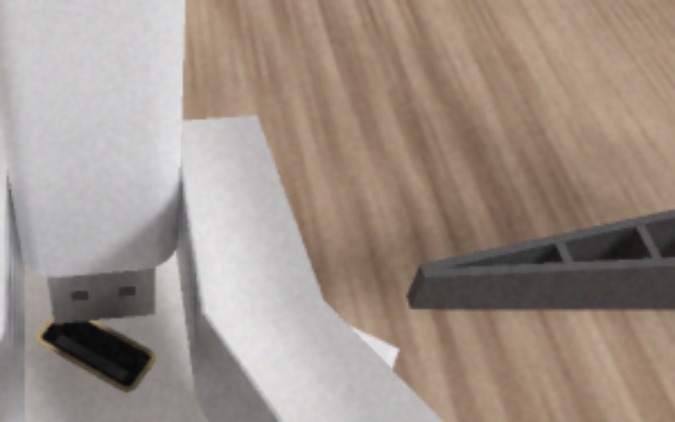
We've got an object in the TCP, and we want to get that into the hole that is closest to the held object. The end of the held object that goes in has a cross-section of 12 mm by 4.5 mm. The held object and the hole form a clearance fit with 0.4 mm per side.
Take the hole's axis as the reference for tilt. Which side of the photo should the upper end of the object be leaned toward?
The right.
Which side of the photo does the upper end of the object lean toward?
The left.
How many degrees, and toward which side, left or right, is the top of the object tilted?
3 degrees, left
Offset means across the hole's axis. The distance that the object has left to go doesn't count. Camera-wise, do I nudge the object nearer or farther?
nearer
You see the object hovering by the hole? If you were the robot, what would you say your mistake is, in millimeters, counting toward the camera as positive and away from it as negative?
-4 mm
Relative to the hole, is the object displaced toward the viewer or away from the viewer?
Away from the viewer
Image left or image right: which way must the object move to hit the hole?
Image left
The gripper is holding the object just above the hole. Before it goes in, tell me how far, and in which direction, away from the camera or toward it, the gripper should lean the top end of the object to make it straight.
6 degrees, away from the camera
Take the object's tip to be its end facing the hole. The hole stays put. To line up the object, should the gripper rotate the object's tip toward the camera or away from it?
Rotate the tip 6° toward the camera.
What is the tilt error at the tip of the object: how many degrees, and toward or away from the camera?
6° away from the camera
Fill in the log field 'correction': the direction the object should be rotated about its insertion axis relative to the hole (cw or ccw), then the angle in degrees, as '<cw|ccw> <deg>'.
cw 38
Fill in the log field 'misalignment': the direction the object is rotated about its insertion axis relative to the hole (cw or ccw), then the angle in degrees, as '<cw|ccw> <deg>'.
ccw 38
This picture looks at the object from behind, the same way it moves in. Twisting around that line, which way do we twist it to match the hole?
Clockwise.
